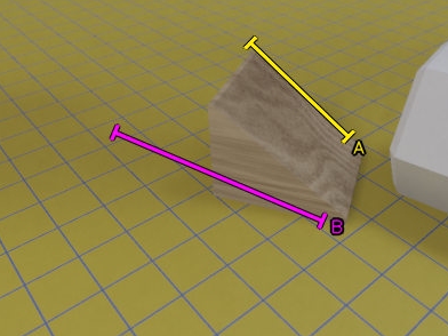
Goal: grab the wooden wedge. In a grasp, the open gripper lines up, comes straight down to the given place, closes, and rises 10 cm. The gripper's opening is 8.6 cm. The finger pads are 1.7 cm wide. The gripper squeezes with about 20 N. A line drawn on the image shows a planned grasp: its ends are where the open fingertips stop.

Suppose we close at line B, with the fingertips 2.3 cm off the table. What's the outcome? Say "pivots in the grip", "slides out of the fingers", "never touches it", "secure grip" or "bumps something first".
never touches it
